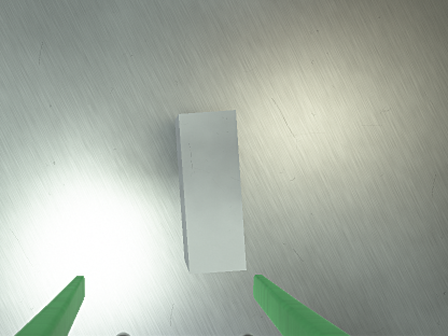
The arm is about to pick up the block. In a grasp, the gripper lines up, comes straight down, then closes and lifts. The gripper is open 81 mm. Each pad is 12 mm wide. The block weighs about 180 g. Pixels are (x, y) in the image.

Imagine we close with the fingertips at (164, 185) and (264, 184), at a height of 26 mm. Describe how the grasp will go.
It's held firmly, and lifts cleanly.
